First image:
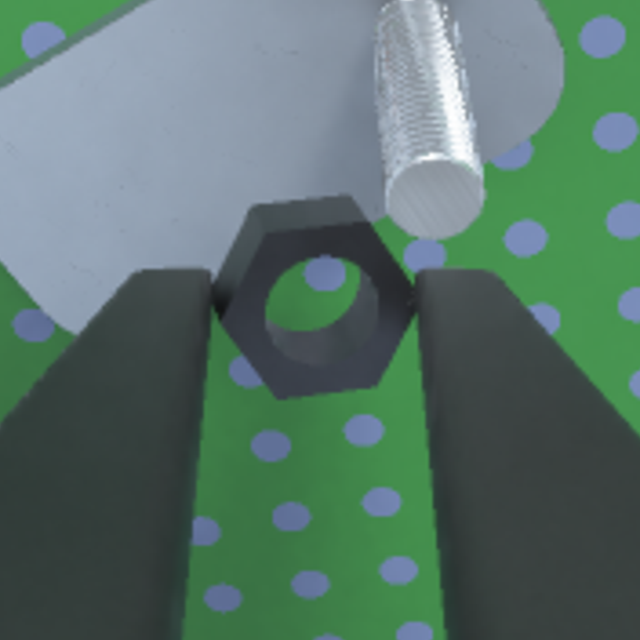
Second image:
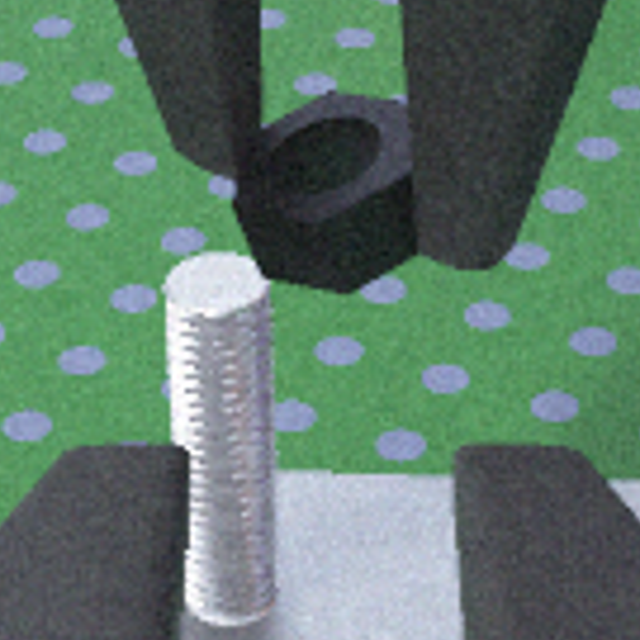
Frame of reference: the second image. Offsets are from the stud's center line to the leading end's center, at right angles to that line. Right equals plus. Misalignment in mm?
12.2 mm
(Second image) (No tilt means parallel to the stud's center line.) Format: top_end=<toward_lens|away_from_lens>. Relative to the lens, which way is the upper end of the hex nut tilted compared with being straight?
top_end=toward_lens
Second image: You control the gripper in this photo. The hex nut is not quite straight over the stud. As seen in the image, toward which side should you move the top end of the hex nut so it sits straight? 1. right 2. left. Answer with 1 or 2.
1
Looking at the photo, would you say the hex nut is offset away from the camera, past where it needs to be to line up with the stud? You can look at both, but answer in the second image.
No
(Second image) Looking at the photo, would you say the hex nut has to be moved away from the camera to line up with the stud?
Yes
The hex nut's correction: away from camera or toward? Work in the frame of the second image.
Away from the camera.
